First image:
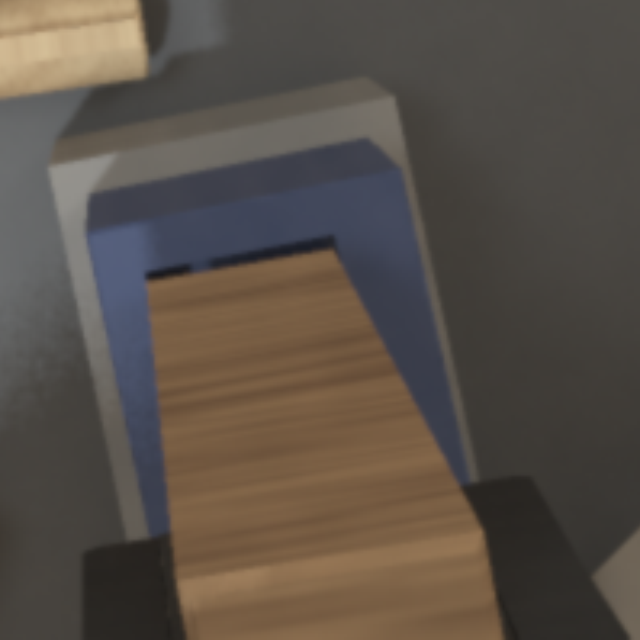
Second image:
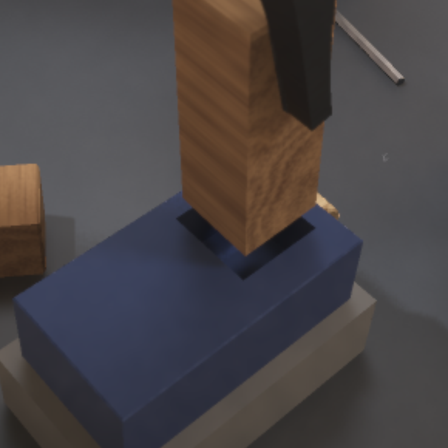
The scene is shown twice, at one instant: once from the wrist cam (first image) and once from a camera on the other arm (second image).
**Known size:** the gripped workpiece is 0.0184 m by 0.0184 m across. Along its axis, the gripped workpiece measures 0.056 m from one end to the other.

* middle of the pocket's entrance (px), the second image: [245, 223]

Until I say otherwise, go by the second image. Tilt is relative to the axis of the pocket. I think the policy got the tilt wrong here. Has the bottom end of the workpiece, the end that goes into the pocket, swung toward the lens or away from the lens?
away

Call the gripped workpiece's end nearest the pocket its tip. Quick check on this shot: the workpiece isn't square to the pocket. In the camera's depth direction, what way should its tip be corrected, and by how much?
Toward the camera, 3°
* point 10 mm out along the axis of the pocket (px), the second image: [248, 190]
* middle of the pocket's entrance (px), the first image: [259, 349]

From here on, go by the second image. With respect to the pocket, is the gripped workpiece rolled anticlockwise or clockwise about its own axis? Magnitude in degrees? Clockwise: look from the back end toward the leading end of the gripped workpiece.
1 degree clockwise
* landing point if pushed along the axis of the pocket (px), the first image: [251, 340]
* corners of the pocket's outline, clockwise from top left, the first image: [143, 272], [334, 234], [376, 427], [184, 463]
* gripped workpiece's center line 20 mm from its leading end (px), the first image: [282, 445]

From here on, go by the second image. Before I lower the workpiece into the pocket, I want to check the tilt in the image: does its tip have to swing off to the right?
No

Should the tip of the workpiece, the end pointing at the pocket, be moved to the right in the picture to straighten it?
No
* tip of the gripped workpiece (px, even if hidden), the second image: [248, 204]
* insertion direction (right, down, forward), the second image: [-0.02, 0.71, 0.71]
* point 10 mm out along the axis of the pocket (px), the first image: [270, 382]

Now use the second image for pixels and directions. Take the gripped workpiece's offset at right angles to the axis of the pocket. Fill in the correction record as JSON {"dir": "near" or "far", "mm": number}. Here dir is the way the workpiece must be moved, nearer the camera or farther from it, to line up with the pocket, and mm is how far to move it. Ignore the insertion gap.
{"dir": "near", "mm": 1.2}
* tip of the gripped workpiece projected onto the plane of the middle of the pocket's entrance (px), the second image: [247, 219]
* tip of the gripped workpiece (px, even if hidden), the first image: [255, 354]
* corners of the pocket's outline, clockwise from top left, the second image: [175, 218], [247, 171], [315, 228], [243, 280]

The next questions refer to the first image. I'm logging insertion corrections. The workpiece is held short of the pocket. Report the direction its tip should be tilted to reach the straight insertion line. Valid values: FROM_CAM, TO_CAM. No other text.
FROM_CAM

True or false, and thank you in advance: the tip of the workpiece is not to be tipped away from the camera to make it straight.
False
